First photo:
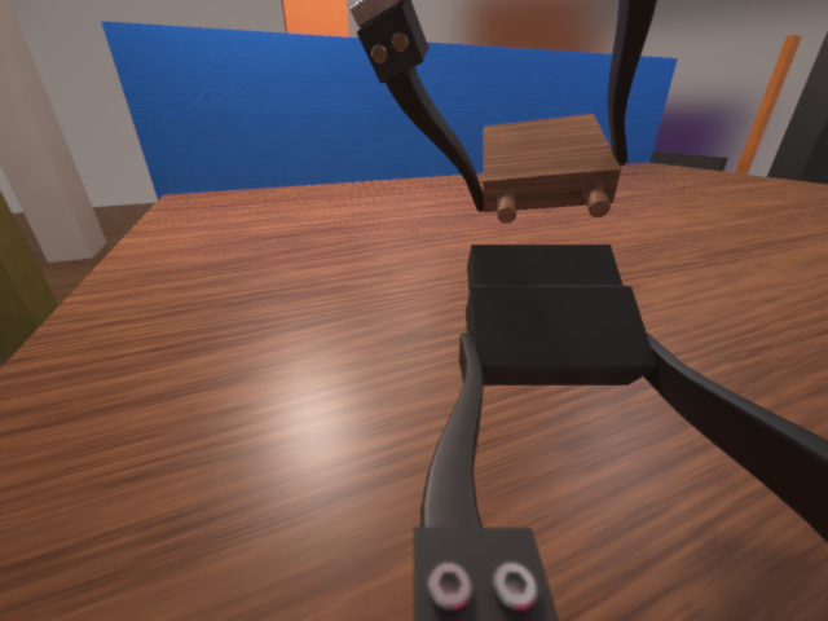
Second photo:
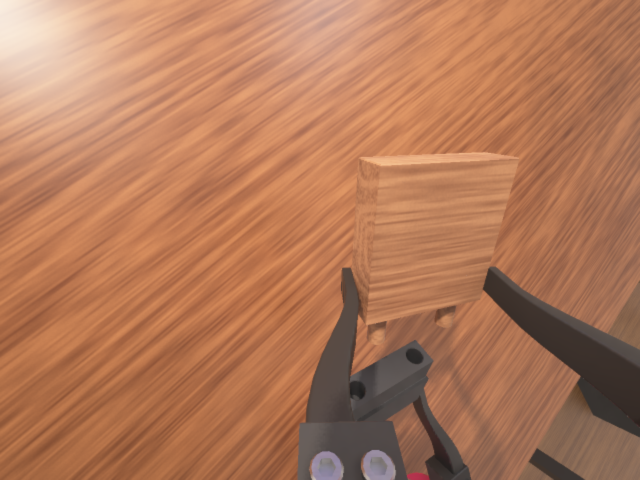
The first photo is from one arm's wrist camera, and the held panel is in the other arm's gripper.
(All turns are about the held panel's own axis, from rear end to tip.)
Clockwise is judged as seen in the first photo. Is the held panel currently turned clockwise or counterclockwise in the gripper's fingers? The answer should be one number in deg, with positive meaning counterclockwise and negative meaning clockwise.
-16

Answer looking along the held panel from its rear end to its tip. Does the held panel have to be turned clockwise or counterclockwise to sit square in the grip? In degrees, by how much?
Clockwise, 16 degrees

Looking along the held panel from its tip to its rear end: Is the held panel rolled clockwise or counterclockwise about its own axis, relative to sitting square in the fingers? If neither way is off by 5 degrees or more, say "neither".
Clockwise
